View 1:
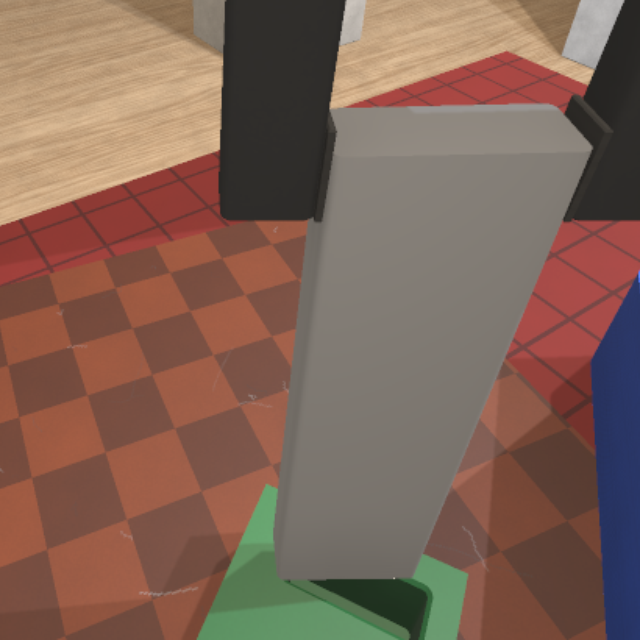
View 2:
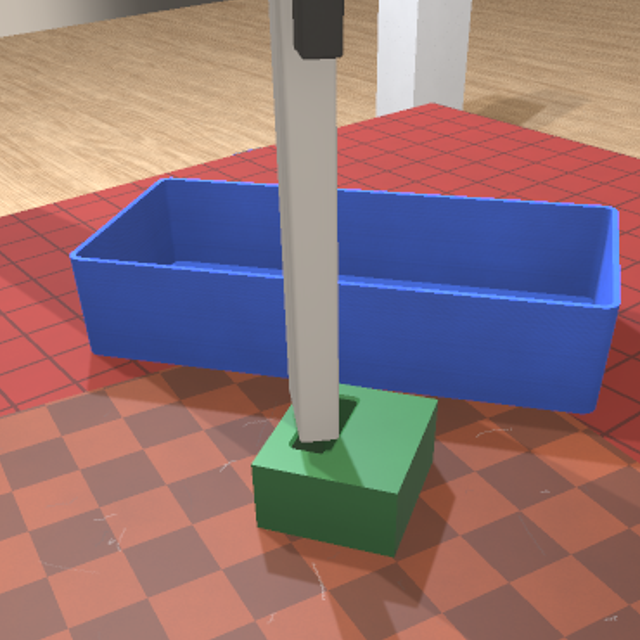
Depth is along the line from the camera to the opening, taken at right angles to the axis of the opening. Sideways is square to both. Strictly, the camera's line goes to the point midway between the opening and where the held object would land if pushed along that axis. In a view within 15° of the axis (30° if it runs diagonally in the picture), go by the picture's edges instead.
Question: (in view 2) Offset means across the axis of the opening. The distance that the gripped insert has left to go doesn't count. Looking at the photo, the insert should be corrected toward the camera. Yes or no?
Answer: No
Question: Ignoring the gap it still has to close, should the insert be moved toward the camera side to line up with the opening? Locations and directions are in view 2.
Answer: No
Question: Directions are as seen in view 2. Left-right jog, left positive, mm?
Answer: -3.9 mm
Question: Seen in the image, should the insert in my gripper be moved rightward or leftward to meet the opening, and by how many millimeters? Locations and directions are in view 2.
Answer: Rightward, 3.9 mm
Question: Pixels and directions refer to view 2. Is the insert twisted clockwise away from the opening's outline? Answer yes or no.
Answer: No
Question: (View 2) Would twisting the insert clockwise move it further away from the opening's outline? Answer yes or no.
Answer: No
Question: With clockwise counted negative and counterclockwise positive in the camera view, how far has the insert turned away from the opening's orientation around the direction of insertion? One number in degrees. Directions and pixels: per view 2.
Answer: +27.3°
